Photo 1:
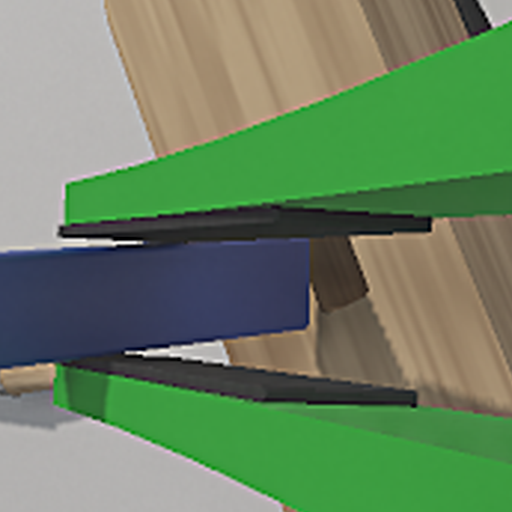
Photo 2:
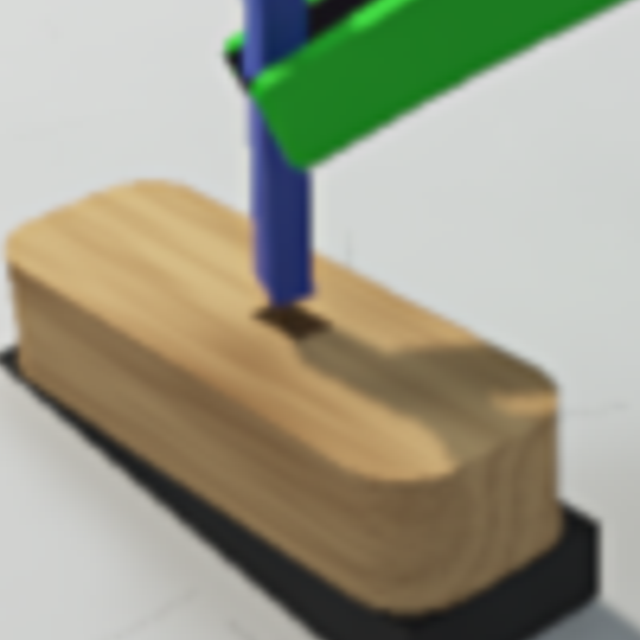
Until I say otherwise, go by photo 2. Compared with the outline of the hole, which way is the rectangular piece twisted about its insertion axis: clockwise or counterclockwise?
It's twisted clockwise.
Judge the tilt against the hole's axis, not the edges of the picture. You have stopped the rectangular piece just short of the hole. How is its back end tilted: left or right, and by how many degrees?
Right, 2°
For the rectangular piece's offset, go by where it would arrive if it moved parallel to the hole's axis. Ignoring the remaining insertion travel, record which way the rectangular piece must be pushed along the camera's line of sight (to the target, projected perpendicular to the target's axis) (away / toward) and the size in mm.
Away, 2 mm
